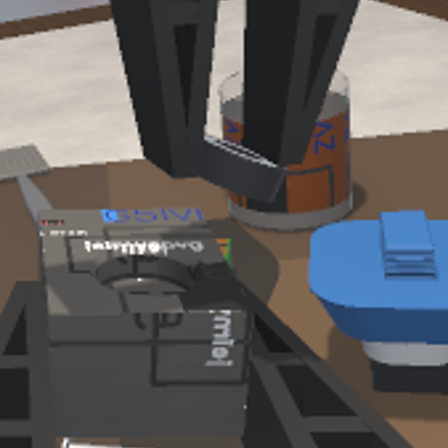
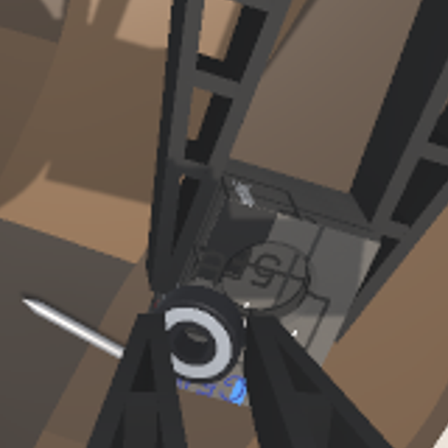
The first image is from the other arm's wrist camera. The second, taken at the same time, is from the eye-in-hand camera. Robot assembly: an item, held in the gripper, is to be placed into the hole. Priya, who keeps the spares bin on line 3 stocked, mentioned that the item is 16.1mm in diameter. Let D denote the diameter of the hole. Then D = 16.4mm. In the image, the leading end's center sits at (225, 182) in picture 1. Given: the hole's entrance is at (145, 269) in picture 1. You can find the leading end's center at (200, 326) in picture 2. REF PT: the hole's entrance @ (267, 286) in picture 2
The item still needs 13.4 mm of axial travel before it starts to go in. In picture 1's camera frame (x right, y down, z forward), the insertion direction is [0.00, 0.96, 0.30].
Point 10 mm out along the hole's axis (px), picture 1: (148, 212)
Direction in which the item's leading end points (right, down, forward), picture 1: [-0.35, 0.93, 0.15]
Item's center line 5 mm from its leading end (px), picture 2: (192, 342)
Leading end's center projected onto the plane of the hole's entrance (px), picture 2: (192, 287)
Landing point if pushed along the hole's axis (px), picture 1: (220, 257)
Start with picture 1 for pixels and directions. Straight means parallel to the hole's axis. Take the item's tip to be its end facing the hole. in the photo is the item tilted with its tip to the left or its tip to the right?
left
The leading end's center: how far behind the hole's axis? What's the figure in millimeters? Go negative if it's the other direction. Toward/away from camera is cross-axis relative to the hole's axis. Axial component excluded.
+7
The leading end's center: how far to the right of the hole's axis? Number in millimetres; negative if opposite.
+12
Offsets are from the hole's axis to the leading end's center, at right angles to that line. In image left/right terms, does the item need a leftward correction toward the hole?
Yes
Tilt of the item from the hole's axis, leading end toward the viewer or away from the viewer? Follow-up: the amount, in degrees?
Toward, 12 degrees
